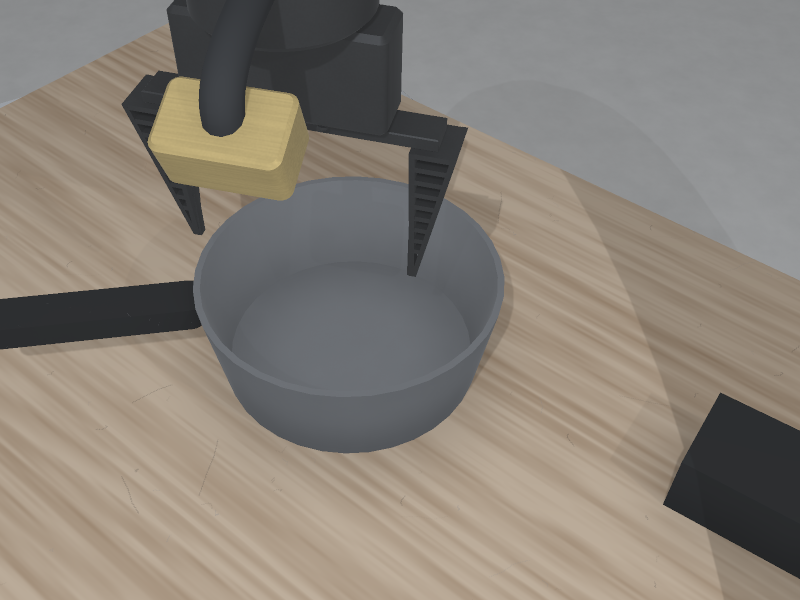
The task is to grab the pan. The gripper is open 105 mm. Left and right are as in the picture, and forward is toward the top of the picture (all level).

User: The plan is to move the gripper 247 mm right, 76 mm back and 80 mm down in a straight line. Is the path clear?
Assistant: No
